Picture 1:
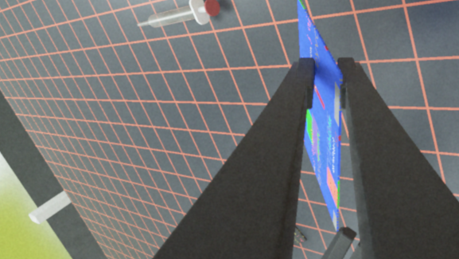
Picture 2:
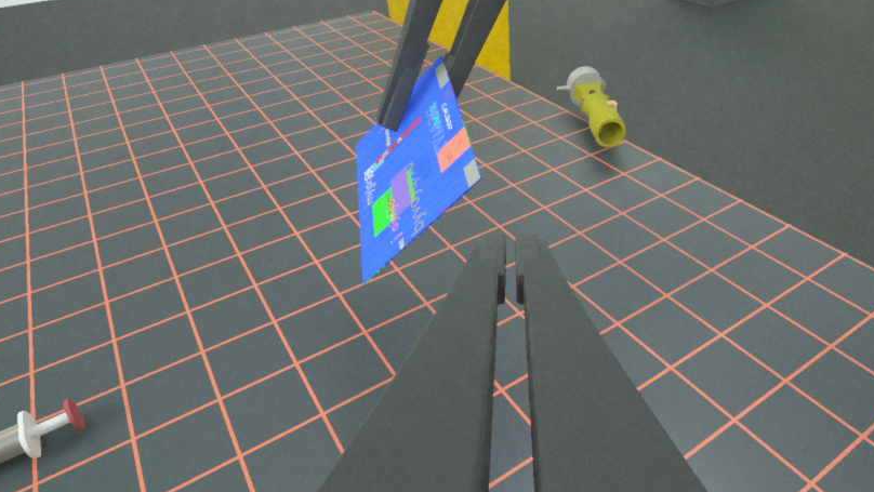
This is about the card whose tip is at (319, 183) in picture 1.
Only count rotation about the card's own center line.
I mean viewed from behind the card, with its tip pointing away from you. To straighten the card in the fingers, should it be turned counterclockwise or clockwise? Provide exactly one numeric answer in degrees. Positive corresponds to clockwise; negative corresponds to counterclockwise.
17
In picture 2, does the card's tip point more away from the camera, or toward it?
toward
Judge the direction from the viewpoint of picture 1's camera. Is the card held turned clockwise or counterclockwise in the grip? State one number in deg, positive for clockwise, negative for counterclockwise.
-17
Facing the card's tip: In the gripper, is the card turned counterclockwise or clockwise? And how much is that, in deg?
clockwise, 17°
